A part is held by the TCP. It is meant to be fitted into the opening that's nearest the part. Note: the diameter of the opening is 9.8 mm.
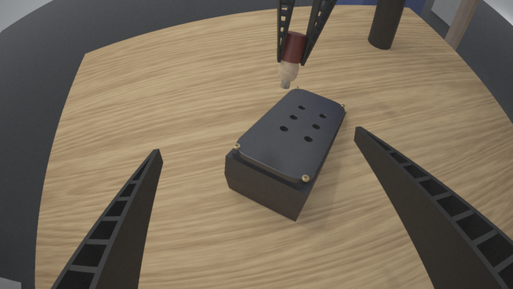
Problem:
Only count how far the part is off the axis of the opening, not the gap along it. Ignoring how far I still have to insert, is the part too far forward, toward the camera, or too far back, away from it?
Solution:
It's too far back.
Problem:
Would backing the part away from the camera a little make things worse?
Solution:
Yes
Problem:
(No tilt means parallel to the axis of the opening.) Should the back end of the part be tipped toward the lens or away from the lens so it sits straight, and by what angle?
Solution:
Toward the lens, 4°
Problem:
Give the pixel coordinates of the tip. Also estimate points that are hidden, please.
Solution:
(284, 87)
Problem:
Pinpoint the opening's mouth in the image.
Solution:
(284, 128)
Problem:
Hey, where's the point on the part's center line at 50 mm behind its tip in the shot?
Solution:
(294, 40)
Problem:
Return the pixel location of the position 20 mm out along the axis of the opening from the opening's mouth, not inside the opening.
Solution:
(287, 113)
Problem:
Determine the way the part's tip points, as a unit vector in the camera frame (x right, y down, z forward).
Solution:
[-0.14, 0.80, 0.58]
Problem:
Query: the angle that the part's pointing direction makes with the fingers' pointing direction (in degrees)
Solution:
11 degrees
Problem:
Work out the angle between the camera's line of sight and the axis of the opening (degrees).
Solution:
56 degrees
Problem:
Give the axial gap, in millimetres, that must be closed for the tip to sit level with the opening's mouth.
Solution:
47 mm
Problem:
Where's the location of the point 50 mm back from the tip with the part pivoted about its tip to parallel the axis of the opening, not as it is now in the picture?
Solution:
(294, 40)
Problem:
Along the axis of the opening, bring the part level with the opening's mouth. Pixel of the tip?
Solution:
(276, 124)
